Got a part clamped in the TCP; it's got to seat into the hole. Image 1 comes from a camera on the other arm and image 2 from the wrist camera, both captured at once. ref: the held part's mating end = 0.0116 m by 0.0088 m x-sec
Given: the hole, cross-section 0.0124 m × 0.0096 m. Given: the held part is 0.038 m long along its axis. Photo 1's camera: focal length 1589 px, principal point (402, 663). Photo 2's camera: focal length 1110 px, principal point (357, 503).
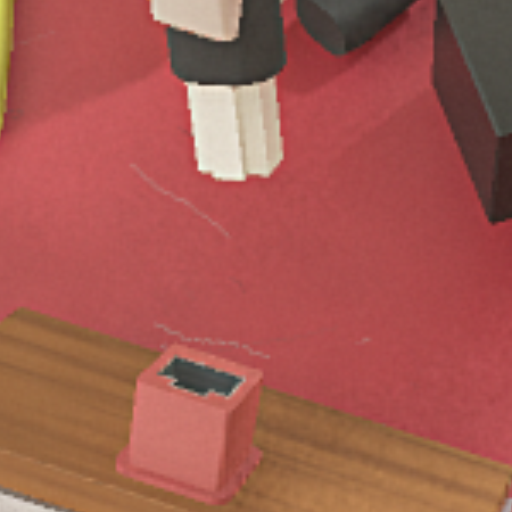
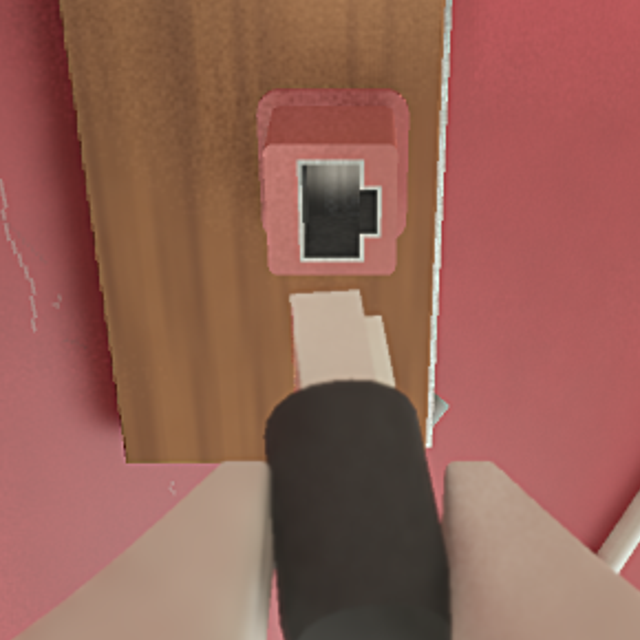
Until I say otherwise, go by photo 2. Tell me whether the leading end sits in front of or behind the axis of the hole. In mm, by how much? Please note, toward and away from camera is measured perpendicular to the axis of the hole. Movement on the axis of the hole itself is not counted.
in front, 1.6 mm

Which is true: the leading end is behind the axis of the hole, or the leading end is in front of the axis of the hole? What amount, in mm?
in front, 1.6 mm

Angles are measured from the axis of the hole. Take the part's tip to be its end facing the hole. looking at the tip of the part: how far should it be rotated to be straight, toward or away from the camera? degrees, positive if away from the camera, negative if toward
+13°

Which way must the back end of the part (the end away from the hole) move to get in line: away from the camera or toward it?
Toward it
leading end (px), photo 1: (241, 165)
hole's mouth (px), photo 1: (201, 376)
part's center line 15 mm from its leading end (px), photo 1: (229, 69)
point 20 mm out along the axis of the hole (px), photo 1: (216, 268)
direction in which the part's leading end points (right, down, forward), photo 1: [0.05, 0.76, 0.65]
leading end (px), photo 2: (325, 337)
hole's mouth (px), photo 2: (331, 212)
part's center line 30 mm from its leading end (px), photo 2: (360, 576)
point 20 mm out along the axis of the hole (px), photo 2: (327, 277)
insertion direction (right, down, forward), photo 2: [0.00, -0.58, 0.81]
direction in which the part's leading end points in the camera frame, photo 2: [-0.12, -0.75, 0.65]
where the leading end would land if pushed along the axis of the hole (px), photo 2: (332, 199)
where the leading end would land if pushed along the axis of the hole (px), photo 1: (210, 379)
